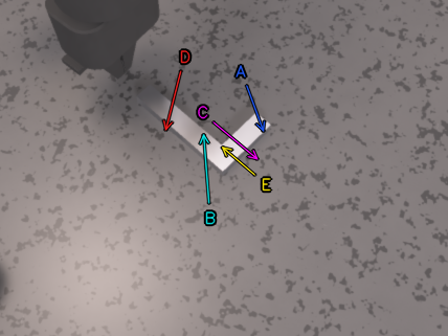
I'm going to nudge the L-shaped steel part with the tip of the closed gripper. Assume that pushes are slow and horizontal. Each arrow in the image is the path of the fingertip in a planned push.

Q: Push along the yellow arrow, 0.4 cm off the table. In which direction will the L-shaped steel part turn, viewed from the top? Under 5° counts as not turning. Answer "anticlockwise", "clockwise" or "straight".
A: straight
